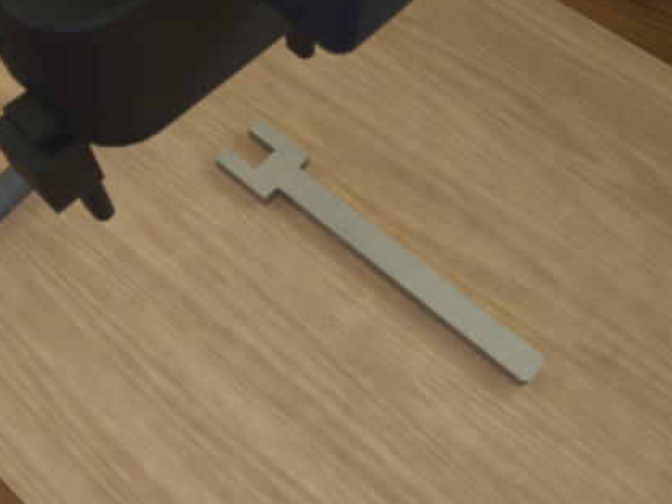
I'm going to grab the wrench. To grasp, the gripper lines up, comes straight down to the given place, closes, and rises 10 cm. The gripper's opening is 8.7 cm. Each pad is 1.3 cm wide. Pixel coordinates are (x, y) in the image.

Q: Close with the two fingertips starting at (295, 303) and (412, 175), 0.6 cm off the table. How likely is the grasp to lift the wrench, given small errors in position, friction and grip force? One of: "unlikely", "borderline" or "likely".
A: borderline
